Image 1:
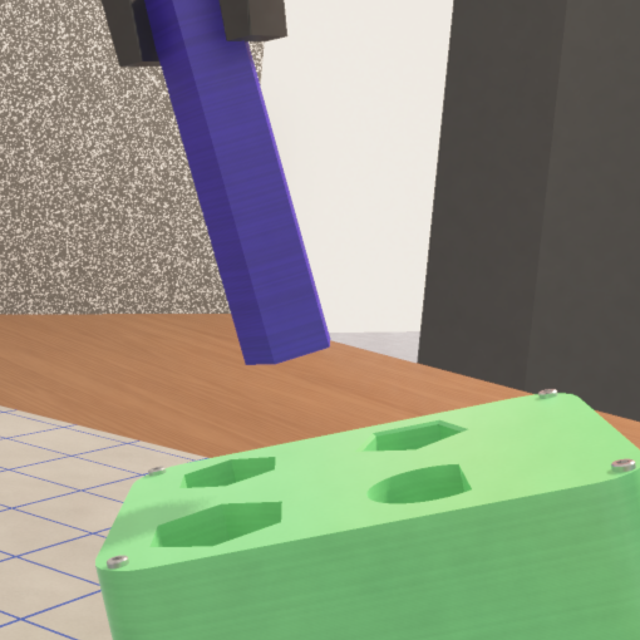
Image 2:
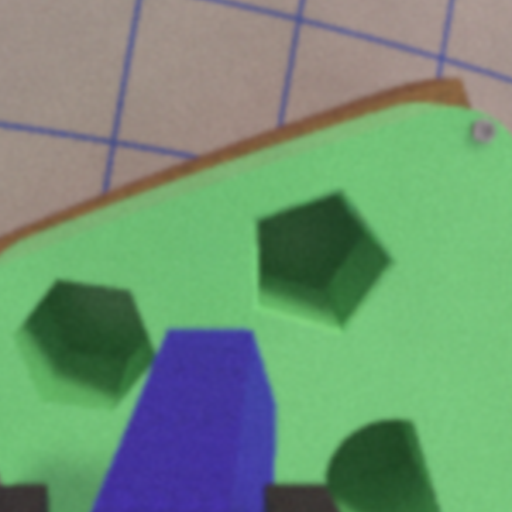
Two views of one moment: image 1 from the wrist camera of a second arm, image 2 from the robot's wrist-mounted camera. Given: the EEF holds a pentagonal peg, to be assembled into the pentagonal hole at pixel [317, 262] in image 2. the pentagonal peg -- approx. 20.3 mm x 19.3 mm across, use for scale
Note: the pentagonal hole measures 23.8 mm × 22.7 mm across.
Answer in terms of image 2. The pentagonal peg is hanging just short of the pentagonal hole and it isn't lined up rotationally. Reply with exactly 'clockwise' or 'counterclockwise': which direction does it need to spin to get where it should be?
counterclockwise

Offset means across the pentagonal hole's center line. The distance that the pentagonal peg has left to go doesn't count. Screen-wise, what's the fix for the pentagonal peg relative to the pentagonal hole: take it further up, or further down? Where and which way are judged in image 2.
Take it further up on the screen.

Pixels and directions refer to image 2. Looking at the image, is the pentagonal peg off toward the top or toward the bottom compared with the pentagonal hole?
It's off toward the bottom of the image.

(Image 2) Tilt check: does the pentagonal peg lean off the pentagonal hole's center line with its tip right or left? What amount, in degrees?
right, 3 degrees

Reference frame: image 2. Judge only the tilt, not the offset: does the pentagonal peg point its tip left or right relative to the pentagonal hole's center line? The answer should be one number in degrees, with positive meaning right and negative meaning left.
3
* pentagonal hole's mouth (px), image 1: (410, 436)
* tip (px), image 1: (292, 352)
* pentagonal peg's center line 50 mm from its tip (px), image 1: (230, 133)
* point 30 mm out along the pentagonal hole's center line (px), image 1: (383, 307)
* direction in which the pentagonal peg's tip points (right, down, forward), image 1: [0.27, 0.96, 0.08]
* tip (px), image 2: (210, 383)
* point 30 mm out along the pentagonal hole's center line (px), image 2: (335, 295)
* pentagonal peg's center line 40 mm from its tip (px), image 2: (188, 479)
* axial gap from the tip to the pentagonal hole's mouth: 25.3 mm
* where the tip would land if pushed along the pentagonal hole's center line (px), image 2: (211, 345)
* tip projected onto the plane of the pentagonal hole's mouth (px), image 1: (315, 462)

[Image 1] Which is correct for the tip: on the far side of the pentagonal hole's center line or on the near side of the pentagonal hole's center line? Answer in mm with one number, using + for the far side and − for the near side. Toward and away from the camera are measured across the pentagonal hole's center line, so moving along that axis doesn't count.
-7.7

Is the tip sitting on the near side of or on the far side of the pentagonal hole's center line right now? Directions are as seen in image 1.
near side

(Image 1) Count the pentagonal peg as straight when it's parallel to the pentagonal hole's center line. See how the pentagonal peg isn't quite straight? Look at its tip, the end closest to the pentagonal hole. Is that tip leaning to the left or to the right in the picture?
Right

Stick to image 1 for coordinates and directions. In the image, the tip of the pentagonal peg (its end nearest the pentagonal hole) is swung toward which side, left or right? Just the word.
right
